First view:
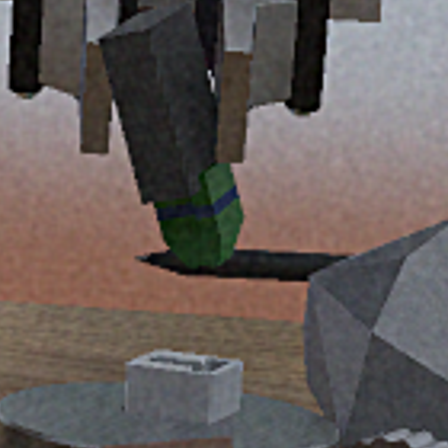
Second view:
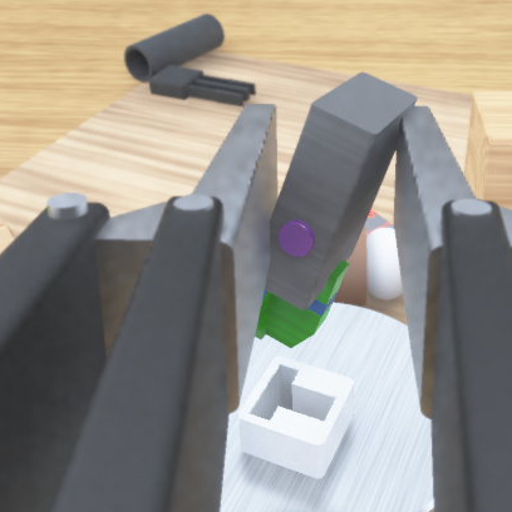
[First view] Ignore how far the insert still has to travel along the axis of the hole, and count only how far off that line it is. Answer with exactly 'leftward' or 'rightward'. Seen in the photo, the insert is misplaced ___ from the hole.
rightward
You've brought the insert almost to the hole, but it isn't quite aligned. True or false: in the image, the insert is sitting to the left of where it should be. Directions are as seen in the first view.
False
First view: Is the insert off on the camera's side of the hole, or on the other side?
the other side
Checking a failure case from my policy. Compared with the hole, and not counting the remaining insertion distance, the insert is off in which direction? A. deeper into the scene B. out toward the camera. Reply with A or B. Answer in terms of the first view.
A
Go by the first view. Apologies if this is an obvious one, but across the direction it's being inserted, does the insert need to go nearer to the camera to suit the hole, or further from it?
nearer
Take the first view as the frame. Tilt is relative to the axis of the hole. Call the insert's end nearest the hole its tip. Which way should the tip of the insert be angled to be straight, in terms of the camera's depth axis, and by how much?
Toward the camera, 5°
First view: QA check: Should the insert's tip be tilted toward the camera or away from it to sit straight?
The tip should be tilted 5° toward the camera.
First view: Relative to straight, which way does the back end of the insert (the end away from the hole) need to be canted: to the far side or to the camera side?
Far side
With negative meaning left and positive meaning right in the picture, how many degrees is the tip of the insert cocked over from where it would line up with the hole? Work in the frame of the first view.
18°
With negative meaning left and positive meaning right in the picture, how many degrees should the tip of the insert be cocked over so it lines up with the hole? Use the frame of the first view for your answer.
-18°
